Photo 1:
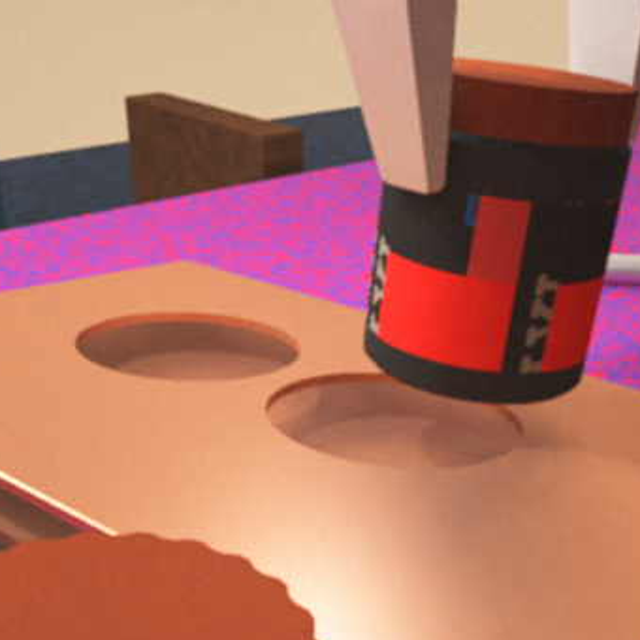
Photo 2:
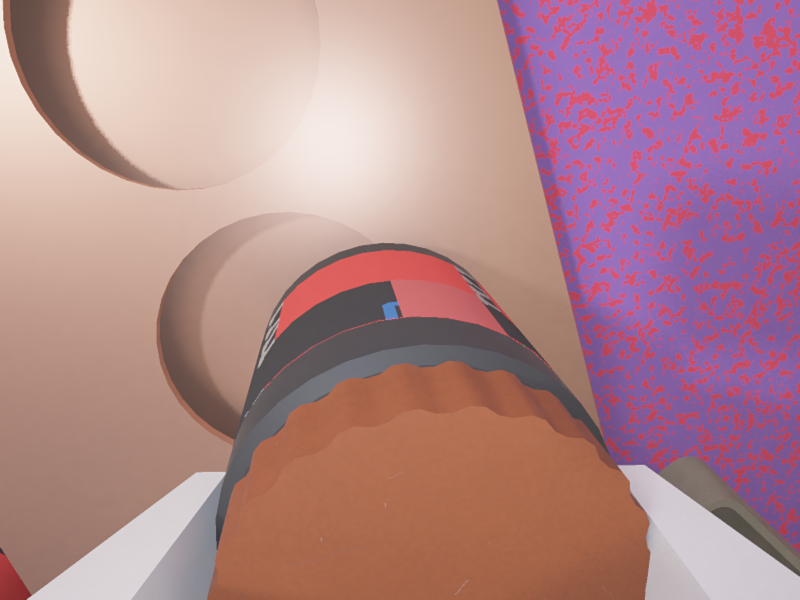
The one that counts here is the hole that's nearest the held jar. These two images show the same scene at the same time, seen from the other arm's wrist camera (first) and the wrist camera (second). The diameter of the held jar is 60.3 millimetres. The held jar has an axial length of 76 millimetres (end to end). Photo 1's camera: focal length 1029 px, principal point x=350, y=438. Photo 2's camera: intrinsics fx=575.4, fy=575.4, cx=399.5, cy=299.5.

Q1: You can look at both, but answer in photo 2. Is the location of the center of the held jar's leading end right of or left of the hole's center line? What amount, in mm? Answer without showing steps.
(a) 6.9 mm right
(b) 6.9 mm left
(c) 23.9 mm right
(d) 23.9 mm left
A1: c
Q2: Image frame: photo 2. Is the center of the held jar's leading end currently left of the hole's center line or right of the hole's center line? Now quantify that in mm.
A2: Right, 23.9 mm
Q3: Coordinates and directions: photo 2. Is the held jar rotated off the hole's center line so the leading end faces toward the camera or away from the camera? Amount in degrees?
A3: Toward, 3.1°
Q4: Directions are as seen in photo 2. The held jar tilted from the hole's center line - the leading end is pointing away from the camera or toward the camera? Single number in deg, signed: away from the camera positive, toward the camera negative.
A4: -3.1
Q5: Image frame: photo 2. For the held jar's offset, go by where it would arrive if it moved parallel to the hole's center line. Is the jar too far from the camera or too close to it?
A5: Too far from the camera, by 0.9 mm.
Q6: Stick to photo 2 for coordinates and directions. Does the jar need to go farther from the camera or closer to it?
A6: Closer to the camera, by 0.9 mm.
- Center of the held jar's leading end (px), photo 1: x=470, y=363
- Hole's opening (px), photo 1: x=394, y=415
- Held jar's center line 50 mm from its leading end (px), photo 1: x=502, y=180
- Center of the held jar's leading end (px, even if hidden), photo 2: x=384, y=358
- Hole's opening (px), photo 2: x=291, y=341
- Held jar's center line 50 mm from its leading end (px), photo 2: x=411, y=480
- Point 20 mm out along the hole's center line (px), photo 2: x=285, y=370
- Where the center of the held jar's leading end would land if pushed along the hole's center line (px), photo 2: x=380, y=341
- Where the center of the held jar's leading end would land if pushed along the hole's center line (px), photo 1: x=465, y=404
